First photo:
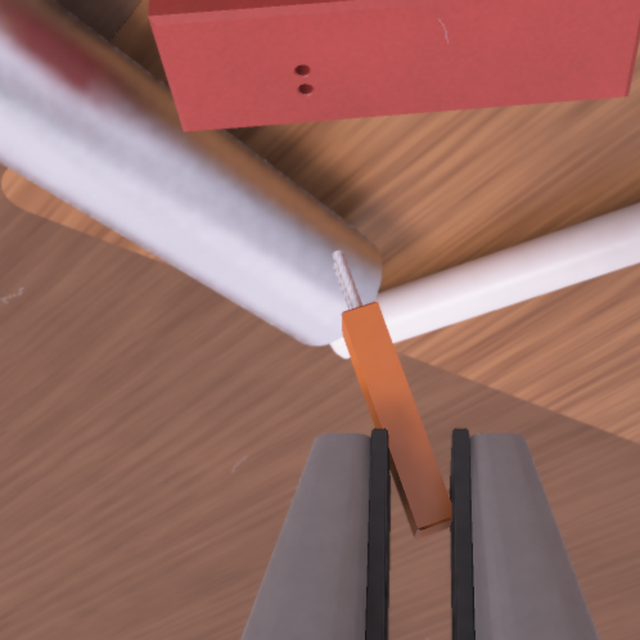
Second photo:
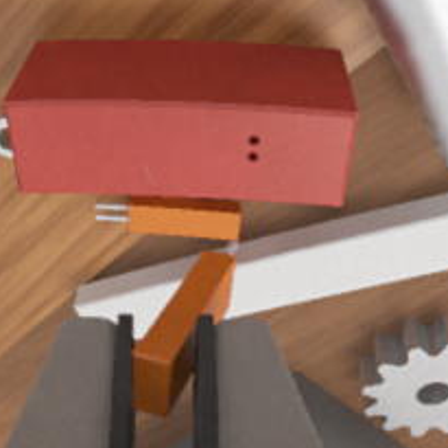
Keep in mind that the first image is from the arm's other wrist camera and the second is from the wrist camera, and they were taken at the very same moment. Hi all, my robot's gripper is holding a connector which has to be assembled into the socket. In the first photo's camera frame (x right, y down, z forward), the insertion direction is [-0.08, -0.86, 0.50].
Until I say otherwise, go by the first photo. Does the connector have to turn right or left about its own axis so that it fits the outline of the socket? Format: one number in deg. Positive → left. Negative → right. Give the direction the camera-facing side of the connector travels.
2
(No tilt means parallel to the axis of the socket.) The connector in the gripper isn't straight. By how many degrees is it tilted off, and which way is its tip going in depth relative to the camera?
14°, tip toward the camera
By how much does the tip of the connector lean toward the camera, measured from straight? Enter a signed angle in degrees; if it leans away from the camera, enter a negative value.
14°
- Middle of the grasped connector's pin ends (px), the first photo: (337, 258)
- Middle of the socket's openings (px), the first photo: (304, 80)
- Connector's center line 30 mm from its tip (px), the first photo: (420, 488)
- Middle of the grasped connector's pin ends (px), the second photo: (233, 253)
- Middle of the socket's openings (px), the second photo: (253, 149)
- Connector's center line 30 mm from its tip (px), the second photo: (164, 362)
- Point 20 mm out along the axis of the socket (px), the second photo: (254, 217)
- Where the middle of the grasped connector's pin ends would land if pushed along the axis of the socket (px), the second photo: (235, 147)
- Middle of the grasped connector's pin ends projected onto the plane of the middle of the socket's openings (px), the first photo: (327, 80)
